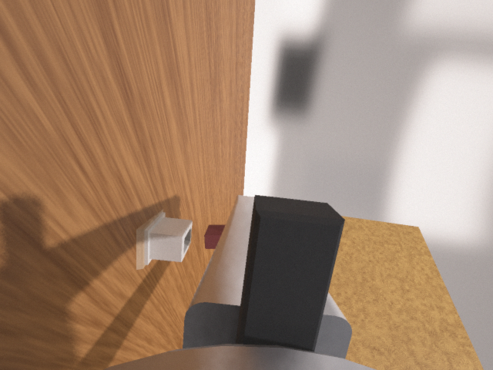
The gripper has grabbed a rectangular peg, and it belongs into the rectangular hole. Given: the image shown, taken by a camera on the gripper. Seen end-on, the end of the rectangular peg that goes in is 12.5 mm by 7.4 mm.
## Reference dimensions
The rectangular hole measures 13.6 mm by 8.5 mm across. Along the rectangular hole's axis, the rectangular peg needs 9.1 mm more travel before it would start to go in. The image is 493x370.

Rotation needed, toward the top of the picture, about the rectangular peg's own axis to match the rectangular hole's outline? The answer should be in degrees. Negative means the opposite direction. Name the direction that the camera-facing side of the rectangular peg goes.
-1

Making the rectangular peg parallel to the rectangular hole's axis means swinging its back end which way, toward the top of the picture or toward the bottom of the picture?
down

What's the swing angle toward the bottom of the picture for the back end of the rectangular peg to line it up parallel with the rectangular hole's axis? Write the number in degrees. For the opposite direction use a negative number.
6

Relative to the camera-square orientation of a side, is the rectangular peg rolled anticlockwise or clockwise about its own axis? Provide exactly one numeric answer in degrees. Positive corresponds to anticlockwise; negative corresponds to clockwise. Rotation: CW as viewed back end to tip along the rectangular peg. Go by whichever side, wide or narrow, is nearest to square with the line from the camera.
26

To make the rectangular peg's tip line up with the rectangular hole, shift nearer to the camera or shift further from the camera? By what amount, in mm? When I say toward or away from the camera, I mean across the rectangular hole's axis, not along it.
Unclear from this view: probably between 4.0 mm nearer and 7.0 mm further. I'd look again from closer, or from another side.
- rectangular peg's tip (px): (206, 236)
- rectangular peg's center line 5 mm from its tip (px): (216, 236)
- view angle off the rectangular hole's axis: 79°
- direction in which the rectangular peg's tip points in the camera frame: [-1.00, 0.00, 0.02]
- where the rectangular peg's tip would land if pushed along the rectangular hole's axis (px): (189, 234)
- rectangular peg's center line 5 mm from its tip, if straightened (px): (216, 237)
